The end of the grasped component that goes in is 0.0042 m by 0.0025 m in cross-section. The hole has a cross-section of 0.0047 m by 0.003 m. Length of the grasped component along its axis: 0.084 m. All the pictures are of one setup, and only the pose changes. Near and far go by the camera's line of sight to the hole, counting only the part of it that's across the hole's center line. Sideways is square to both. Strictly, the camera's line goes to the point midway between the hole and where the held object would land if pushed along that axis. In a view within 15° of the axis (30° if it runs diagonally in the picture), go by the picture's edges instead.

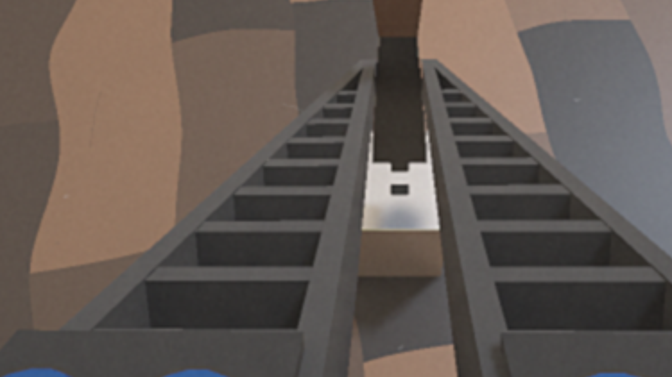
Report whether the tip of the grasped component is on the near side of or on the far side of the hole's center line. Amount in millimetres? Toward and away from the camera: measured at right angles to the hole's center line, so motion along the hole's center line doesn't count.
far side, 0.1 mm

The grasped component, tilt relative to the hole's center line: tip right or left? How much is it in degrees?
0°
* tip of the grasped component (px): [399, 167]
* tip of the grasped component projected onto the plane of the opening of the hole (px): [399, 189]

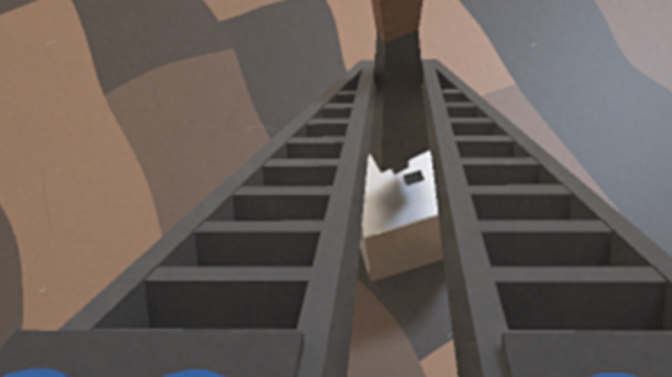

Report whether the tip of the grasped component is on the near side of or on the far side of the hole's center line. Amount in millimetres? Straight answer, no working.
far side, 0.7 mm

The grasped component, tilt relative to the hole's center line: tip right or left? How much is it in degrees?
0°
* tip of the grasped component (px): [399, 167]
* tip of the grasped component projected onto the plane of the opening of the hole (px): [399, 174]

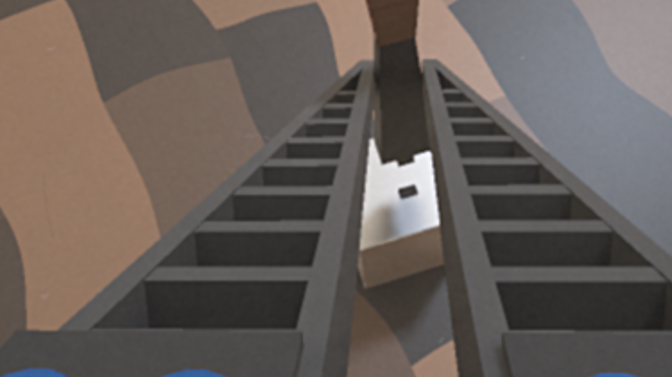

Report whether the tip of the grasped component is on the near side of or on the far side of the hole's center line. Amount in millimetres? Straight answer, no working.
far side, 2.6 mm

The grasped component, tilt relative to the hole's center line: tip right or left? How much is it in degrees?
right, 3°
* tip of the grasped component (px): [405, 160]
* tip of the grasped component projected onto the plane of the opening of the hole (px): [404, 181]

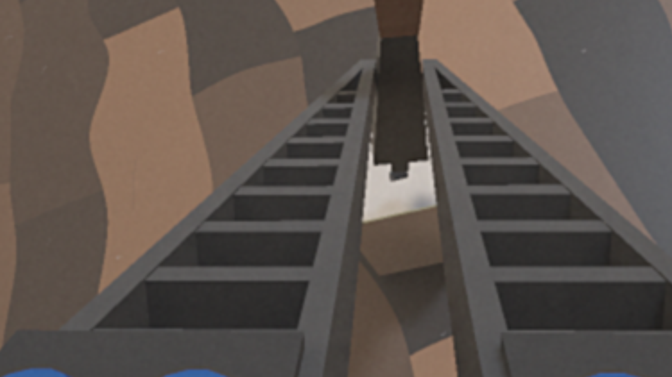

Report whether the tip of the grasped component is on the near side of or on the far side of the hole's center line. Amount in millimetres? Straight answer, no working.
near side, 3.9 mm

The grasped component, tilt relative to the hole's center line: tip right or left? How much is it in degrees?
left, 13°
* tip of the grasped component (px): [400, 167]
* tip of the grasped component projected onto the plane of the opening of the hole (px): [409, 184]

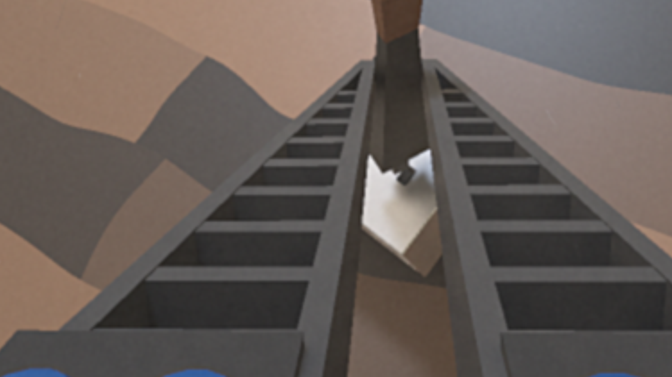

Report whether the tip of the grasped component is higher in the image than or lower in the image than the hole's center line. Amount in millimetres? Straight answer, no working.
higher, 0.8 mm

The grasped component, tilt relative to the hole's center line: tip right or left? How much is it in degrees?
left, 11°
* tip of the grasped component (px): [399, 167]
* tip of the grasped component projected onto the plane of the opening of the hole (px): [402, 171]

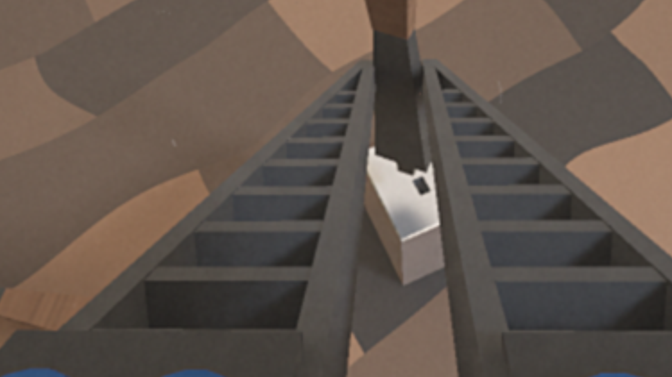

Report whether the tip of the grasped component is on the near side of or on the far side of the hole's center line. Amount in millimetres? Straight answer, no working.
near side, 1.6 mm

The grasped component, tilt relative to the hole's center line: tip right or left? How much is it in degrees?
right, 2°
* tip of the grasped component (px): [407, 169]
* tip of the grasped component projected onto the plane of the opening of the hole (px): [407, 191]

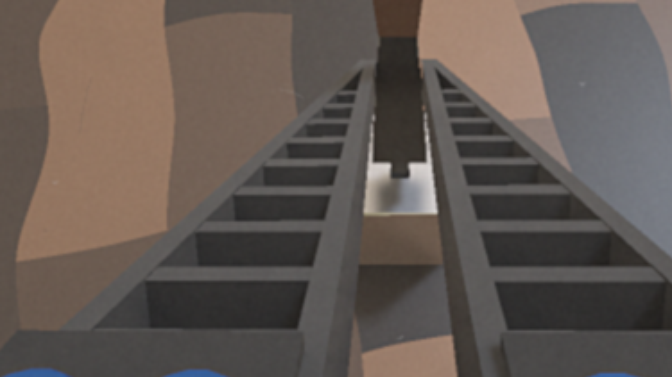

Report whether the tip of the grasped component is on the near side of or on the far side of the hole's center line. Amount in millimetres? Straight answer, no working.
0.0 mm

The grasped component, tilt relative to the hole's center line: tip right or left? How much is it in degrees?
0°
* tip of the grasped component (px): [399, 167]
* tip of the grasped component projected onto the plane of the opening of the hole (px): [399, 172]
